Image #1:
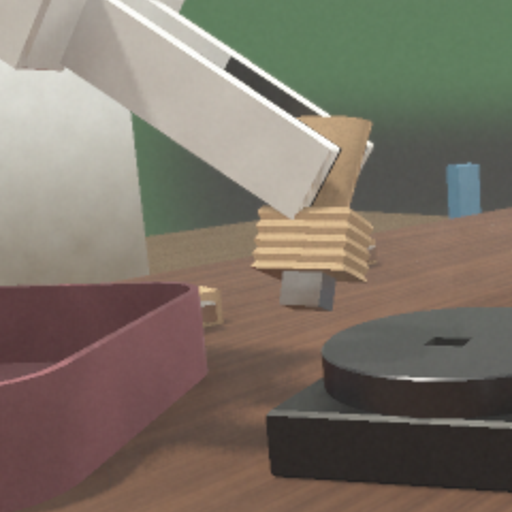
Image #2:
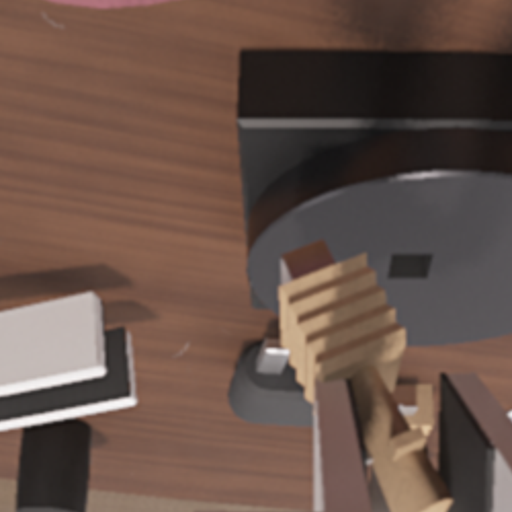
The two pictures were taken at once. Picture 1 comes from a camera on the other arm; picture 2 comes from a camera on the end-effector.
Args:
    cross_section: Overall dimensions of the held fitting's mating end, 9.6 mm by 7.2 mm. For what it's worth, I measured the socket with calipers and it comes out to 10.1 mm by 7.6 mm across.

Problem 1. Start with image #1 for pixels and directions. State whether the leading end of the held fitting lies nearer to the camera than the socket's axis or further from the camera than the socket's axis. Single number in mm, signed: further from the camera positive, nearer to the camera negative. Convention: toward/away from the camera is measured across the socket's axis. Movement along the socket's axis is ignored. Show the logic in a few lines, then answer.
Image #1: tip at (306, 308), socket at (448, 341)
Image #2: tip at (301, 260), socket at (409, 266)
Let g be the gap along the axis, d the offset away from image #1's camera, and s the offset to the right in image #1
s ≈ -32.5 mm
In image #1 it looks 9.4 mm out along the axis: 0.97 g + 0.25 d + 0.02 s = 9.4
In image #2 it looks -16.8 mm across the axis (right is positive): 0.96 d + 0.28 s = -16.8
Solving: g = 12.4 mm, d = -8.0 mm
Answer: -8.0
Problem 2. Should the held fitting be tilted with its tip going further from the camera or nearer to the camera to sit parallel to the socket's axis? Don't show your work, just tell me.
Further
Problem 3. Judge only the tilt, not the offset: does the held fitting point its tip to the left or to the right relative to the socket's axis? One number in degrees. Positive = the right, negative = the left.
-9
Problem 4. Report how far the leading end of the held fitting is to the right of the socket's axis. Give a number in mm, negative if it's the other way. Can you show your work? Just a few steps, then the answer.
Tip at (306, 308), socket at (448, 341)
Gap along the axis ≈ 12.4 mm
Pushed straight in, it lands at (310, 360)
Its miss has a component of 138.7 px to the left
Scale that way ≈ 4.27 px/mm
Offset = 138.7 / 4.27 = 32.5 mm
Answer: -32.5
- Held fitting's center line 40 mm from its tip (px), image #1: (326, 142)
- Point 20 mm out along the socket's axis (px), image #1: (444, 262)
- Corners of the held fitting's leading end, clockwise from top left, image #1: (280, 304), (317, 306), (331, 311), (294, 310)
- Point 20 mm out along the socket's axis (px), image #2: (415, 367)
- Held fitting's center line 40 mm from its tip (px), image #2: (412, 489)
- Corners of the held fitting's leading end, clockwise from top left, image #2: (281, 254), (322, 239), (320, 265), (281, 280)
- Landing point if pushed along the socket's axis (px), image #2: (301, 192)
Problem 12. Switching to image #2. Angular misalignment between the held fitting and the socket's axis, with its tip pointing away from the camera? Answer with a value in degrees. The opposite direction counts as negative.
-2
